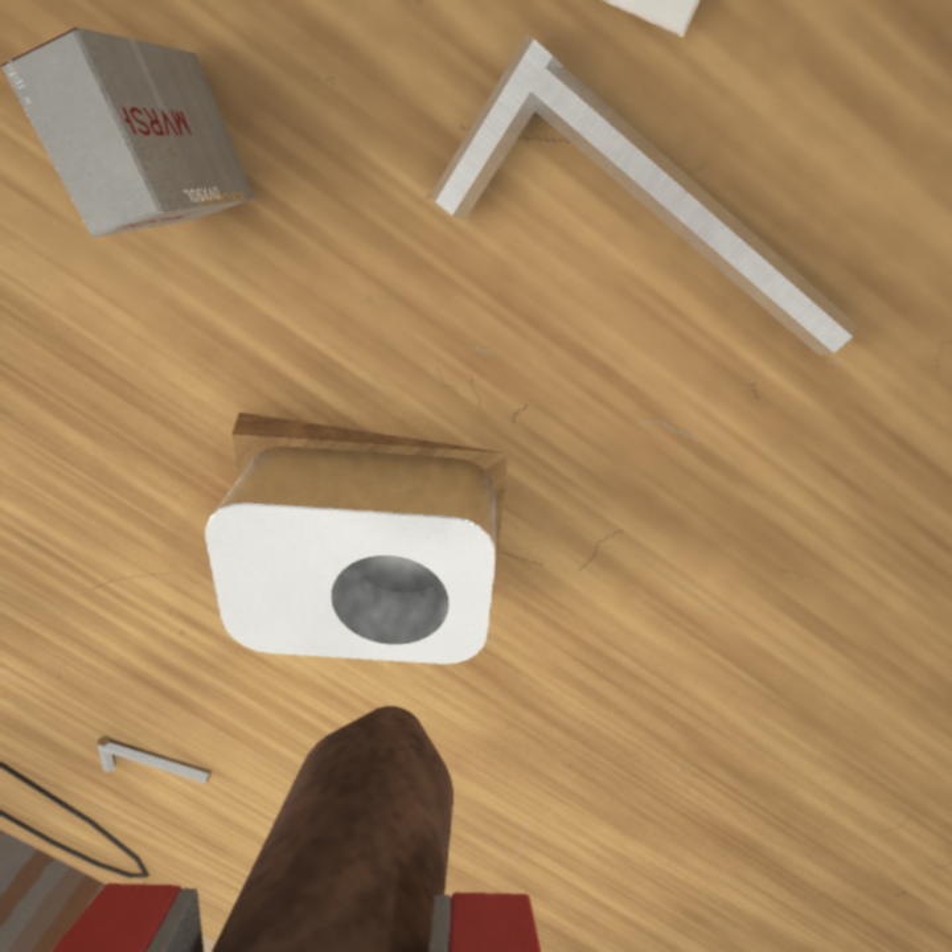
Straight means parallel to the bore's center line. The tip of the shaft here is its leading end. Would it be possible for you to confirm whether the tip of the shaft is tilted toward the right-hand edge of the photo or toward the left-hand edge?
It is tilted toward the right-hand edge.

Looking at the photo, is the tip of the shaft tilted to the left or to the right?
To the right.

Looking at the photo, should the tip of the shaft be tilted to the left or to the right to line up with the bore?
To the left.

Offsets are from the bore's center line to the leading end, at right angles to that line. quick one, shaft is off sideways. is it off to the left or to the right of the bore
to the right

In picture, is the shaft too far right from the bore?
Yes

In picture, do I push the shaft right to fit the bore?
No

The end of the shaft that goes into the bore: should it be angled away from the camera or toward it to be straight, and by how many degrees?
Toward the camera, 19°

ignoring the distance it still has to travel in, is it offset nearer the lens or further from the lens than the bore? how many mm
nearer the lens, 7 mm

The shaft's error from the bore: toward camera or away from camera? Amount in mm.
Toward camera, 7 mm.
